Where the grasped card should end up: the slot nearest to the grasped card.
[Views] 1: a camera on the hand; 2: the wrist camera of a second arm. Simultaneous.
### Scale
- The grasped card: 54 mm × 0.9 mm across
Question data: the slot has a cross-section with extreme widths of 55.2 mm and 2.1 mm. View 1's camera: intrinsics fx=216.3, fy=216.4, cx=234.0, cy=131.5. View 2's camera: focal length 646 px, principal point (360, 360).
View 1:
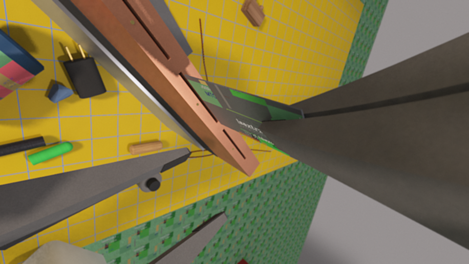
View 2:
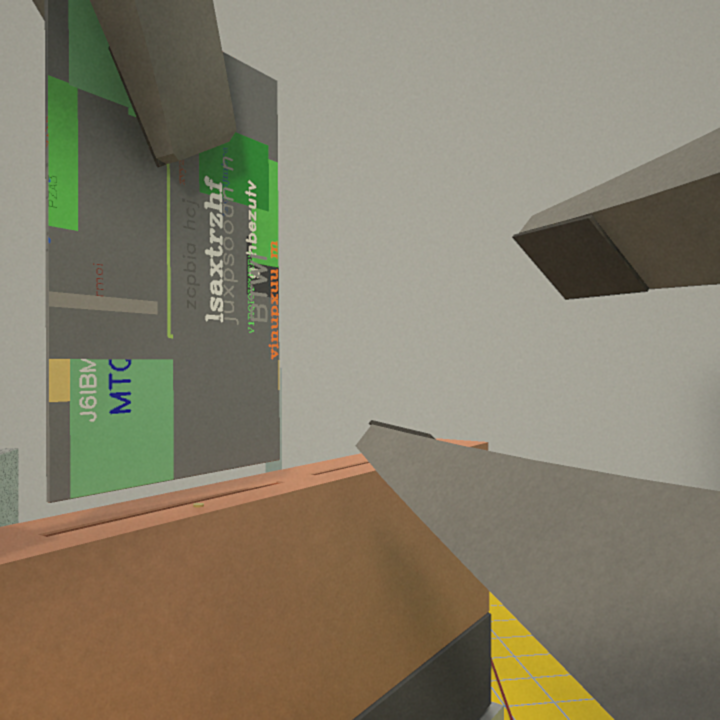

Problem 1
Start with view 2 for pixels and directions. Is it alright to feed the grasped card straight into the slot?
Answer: Yes. It's lined up and straight, so slide it straight in.
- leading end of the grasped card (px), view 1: (204, 102)
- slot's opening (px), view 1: (201, 100)
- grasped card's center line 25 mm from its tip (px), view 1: (227, 111)
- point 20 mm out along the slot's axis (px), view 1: (218, 107)
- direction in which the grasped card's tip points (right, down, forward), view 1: [-0.69, -0.33, 0.64]
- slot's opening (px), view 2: (183, 503)
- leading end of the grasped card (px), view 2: (184, 477)
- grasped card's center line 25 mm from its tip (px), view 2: (183, 347)
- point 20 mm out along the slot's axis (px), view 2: (183, 398)
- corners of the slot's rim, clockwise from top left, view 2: (42, 533), (275, 481), (282, 482), (49, 535)
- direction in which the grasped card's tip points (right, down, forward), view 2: [0.01, 1.00, -0.01]
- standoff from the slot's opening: 4.9 mm
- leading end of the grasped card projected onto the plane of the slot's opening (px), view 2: (184, 503)
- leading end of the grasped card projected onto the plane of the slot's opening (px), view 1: (201, 100)
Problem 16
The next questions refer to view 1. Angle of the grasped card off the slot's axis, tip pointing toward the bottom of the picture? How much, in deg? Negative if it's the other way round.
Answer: 0
